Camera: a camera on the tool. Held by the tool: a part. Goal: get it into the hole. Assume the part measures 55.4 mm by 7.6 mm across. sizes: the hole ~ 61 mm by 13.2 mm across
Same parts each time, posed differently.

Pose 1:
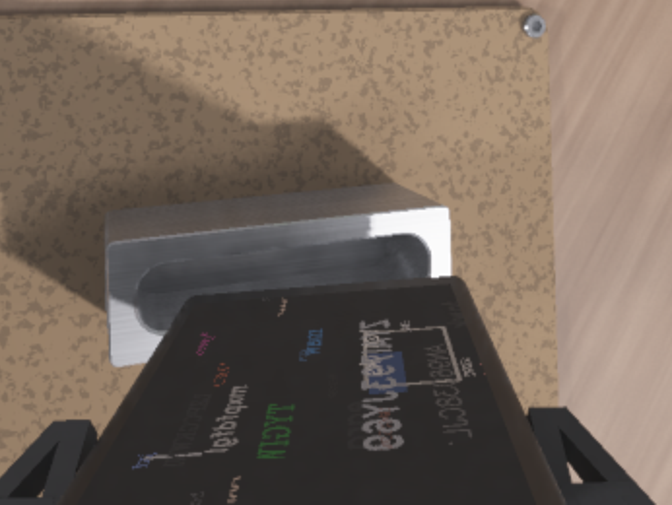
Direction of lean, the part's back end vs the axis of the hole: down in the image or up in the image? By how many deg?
Down, 1 degree
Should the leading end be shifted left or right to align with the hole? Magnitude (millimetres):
Left, 4.2 mm
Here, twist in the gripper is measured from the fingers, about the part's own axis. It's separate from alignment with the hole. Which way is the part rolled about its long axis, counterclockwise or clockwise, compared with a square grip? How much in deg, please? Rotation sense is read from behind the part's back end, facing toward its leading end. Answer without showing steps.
Counterclockwise, 3 degrees
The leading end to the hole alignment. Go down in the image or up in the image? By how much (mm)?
Up, 2.3 mm
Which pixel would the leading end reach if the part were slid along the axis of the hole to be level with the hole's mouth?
(312, 290)
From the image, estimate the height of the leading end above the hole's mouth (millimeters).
9.2 mm

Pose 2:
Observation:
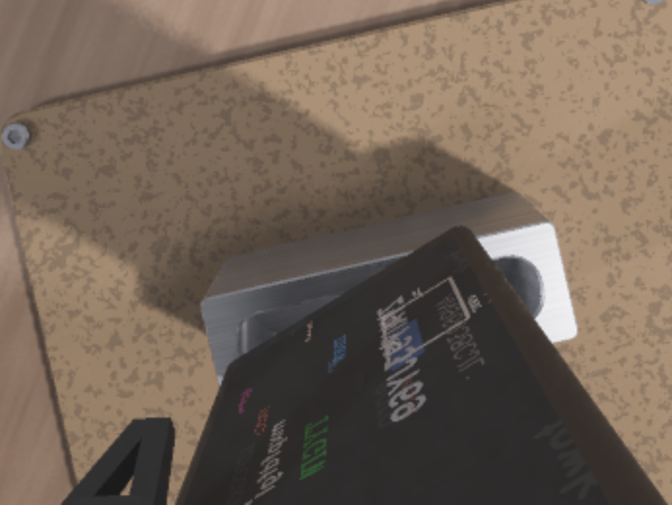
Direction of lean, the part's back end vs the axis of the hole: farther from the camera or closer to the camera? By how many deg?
Closer, 1 degree
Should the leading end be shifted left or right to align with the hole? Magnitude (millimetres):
Right, 6.9 mm
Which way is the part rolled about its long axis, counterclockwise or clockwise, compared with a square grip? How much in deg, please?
Counterclockwise, 29 degrees
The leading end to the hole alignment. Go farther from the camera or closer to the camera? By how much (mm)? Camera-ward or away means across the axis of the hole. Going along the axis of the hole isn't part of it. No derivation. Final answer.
Farther, 3.0 mm
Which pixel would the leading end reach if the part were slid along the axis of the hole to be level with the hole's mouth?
(353, 306)
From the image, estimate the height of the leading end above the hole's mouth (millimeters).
2.6 mm

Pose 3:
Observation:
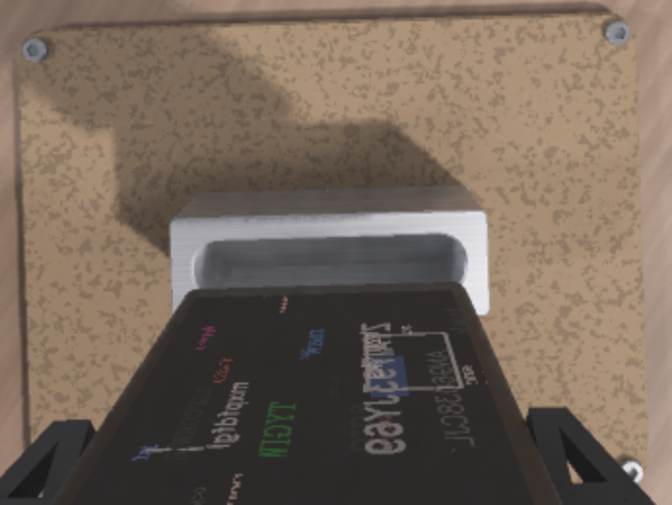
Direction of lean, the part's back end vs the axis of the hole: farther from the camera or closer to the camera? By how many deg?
0 degrees
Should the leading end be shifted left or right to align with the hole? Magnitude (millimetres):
0.0 mm
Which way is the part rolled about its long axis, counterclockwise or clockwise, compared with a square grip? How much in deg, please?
0 degrees
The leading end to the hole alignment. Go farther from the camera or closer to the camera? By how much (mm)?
0.0 mm
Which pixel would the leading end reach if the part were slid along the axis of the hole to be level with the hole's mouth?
(329, 267)
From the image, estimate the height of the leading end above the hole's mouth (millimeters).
23.7 mm

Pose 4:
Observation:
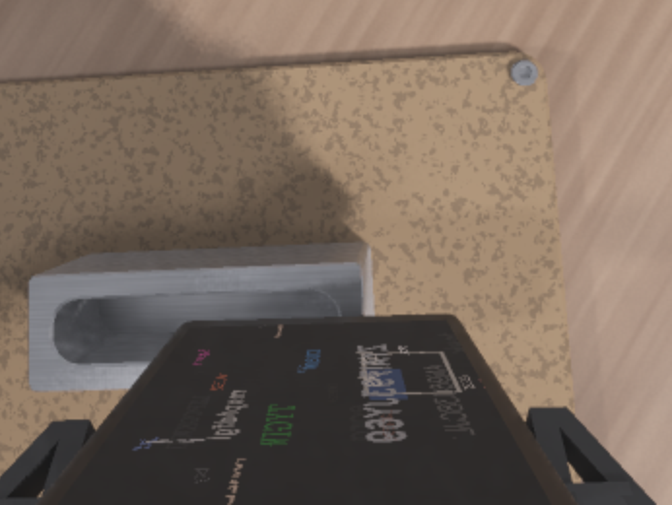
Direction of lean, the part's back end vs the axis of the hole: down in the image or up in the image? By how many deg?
0 degrees
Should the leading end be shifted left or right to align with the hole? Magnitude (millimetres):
Left, 27.7 mm
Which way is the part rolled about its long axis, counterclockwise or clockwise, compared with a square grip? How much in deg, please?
0 degrees
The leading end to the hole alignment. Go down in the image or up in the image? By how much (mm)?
Down, 1.2 mm
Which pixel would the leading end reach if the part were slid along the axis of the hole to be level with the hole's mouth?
(325, 325)
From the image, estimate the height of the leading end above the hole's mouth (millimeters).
9.4 mm

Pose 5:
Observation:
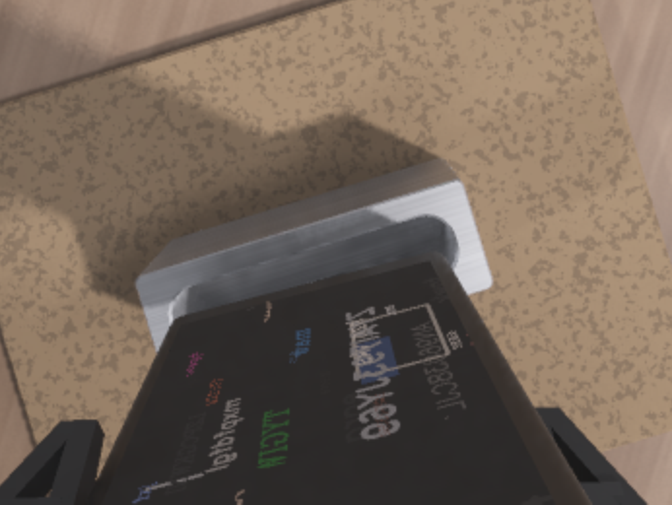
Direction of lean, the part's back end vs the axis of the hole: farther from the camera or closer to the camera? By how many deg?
0 degrees
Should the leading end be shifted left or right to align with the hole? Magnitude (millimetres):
Left, 0.1 mm
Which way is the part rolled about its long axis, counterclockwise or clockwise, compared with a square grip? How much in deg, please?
Counterclockwise, 12 degrees
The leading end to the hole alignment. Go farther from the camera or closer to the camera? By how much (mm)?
Closer, 0.2 mm
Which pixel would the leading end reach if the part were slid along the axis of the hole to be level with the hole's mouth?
(314, 284)
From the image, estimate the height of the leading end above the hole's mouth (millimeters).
11.0 mm

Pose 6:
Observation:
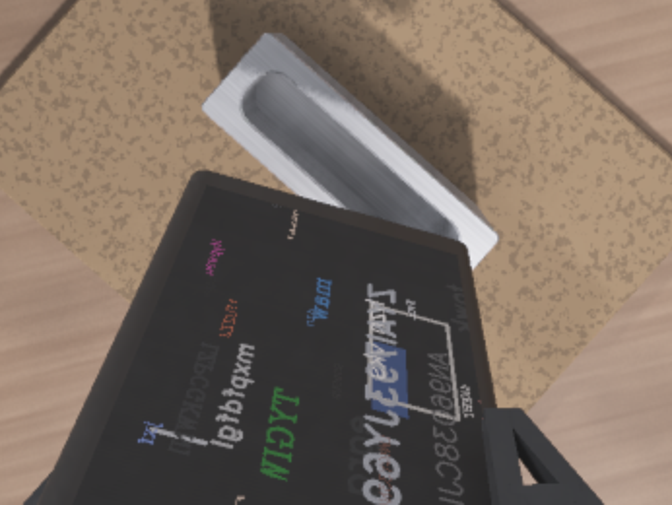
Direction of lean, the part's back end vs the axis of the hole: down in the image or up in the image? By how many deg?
Down, 19 degrees
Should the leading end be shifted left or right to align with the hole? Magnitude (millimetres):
Right, 3.8 mm
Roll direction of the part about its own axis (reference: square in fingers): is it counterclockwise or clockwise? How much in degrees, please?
Clockwise, 18 degrees
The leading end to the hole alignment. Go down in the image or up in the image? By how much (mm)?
Up, 4.3 mm
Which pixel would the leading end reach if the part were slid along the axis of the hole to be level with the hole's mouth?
(333, 191)
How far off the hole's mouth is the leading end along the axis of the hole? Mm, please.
Hard to tell when looking along the axis: about 19 to 38 mm. A look from the side would help.
